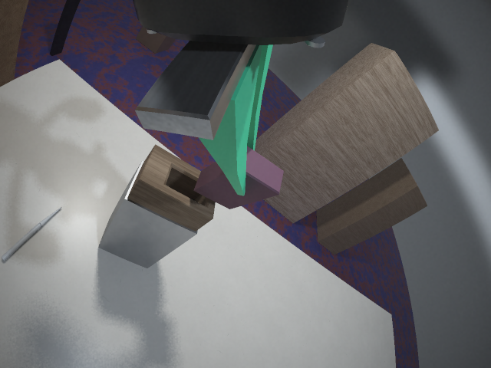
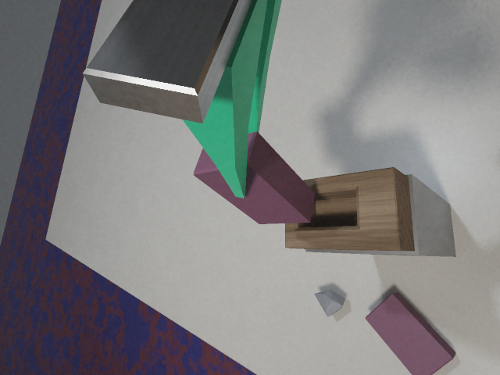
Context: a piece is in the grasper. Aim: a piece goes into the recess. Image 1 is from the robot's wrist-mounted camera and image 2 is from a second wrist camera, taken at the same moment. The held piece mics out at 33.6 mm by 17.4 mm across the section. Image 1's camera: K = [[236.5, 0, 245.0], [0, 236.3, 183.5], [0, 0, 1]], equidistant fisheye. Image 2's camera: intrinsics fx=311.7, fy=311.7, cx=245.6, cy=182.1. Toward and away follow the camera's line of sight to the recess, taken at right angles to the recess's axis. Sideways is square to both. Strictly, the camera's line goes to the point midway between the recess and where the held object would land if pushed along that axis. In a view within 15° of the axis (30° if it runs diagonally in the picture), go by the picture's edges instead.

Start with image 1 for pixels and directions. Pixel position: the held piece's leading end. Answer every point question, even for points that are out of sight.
[214, 190]

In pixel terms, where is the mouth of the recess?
[189, 185]

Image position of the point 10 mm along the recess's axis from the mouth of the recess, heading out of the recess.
[196, 178]

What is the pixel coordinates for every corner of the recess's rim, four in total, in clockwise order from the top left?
[172, 165], [209, 186], [206, 204], [166, 183]

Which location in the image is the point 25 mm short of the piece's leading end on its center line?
[232, 182]

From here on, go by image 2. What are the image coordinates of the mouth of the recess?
[323, 209]

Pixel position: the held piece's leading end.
[286, 210]

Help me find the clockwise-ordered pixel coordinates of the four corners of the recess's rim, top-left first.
[296, 195], [354, 188], [356, 225], [296, 227]

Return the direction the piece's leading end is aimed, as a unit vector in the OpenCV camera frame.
[0.59, 0.50, 0.63]

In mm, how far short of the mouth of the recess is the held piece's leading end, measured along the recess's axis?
8.2 mm

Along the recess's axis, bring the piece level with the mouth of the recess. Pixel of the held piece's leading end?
[294, 211]

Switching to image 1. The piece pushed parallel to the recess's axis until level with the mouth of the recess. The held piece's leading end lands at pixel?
[209, 195]

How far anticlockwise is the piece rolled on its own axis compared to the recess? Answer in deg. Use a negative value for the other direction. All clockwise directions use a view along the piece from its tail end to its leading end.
0

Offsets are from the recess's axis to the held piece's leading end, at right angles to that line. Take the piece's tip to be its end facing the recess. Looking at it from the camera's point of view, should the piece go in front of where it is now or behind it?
front

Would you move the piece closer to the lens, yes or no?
Yes

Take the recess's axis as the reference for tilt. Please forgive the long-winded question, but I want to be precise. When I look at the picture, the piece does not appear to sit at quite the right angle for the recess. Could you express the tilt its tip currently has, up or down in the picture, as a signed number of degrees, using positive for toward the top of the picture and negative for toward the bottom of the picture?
+7°

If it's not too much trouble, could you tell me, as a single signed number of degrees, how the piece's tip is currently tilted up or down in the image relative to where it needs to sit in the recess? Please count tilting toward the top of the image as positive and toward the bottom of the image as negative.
+7°

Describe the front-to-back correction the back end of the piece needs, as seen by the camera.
Leaning away from the camera

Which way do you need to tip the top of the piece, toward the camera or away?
away
